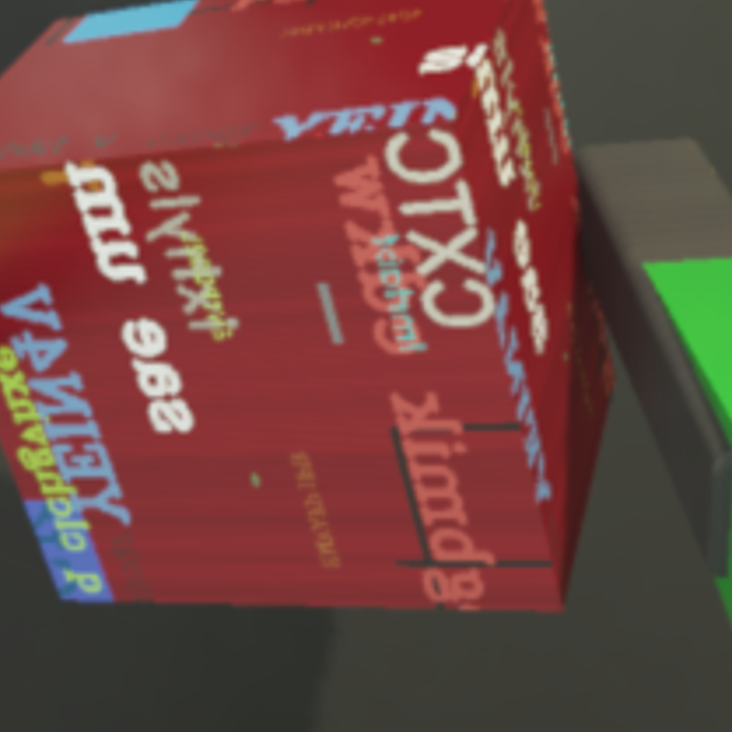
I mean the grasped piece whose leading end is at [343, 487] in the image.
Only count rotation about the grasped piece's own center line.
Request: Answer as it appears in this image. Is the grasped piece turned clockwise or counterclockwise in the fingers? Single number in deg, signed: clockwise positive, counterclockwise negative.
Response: 18.8
